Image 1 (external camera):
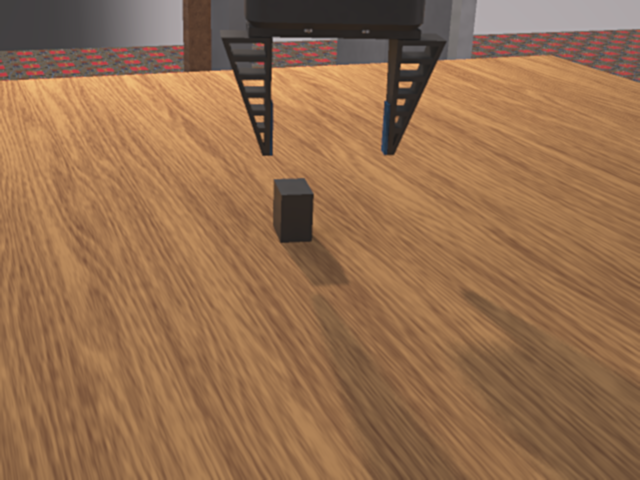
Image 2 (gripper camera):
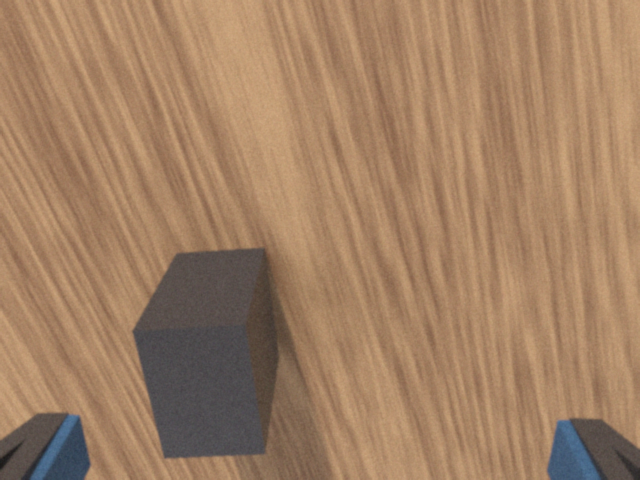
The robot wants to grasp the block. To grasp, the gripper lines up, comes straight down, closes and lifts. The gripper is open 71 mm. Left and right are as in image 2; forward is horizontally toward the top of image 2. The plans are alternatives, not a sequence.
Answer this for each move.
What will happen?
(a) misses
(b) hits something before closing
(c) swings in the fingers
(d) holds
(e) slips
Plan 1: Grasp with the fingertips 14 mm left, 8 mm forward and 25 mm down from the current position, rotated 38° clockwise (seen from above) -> e
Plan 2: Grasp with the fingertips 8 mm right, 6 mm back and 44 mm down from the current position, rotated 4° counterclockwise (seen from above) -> b
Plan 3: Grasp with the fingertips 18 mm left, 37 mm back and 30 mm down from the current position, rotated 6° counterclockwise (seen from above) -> a
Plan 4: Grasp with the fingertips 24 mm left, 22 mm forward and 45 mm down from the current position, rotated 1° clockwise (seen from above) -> a
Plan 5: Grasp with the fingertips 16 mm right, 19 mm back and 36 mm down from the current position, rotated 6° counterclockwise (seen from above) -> b
